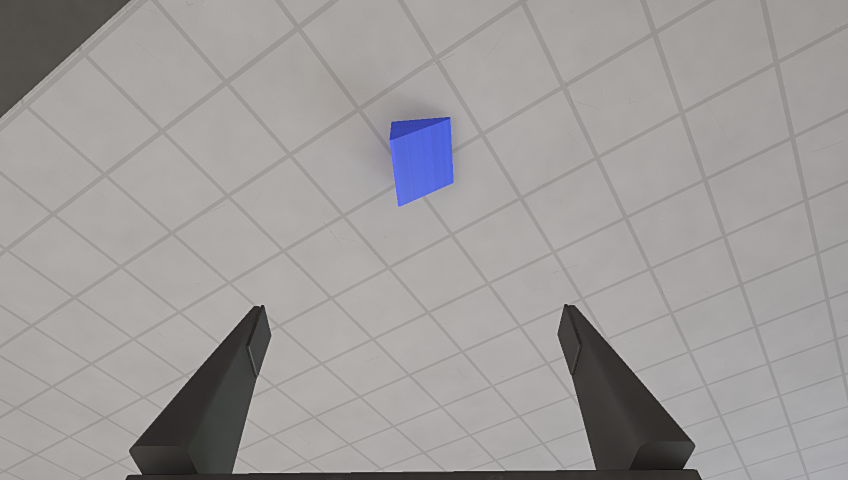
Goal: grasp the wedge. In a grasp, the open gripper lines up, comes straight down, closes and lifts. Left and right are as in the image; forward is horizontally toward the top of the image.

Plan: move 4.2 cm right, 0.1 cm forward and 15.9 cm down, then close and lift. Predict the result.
A finger hits the wedge on the way in.
